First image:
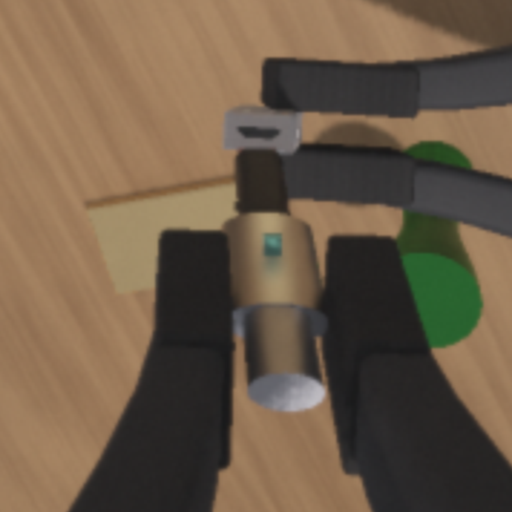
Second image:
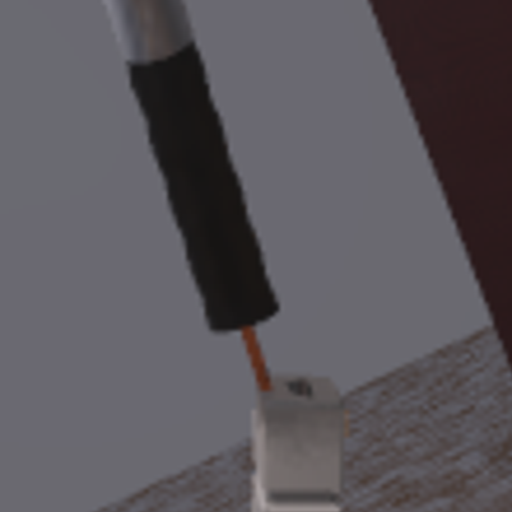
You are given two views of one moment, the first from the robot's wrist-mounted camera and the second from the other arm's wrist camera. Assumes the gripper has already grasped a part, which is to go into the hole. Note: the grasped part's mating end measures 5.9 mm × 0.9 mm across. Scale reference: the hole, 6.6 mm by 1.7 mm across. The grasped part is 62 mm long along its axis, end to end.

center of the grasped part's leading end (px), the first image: (256, 150)
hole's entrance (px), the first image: (258, 132)
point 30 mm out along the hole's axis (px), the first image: (238, 148)
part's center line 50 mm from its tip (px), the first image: (278, 329)
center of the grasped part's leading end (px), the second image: (263, 379)
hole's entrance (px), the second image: (299, 388)
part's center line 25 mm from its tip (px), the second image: (161, 55)
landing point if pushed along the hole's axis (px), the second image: (263, 386)
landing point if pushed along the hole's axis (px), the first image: (256, 150)
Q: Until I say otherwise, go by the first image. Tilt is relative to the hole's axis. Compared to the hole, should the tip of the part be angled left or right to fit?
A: Right.
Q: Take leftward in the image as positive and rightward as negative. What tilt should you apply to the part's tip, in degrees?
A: -7°
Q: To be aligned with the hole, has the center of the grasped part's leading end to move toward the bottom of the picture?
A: no
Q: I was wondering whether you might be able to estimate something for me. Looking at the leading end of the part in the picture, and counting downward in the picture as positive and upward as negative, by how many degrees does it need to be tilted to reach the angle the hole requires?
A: +19°
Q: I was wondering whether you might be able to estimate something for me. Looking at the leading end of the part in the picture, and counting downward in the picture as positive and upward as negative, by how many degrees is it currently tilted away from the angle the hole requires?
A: -19°
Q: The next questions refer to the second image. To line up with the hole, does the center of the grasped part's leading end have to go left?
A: no
